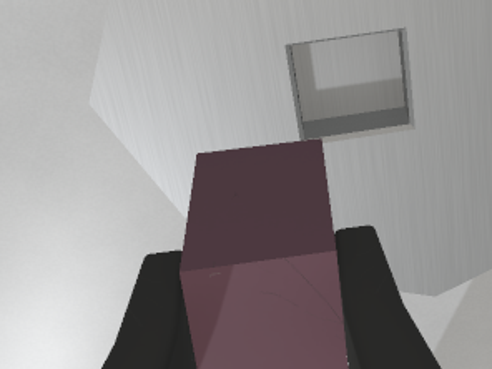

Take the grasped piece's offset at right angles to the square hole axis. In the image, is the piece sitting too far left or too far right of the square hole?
Left

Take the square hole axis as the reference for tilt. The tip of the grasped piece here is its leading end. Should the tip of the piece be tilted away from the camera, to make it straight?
No

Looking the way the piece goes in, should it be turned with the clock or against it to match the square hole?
Against it
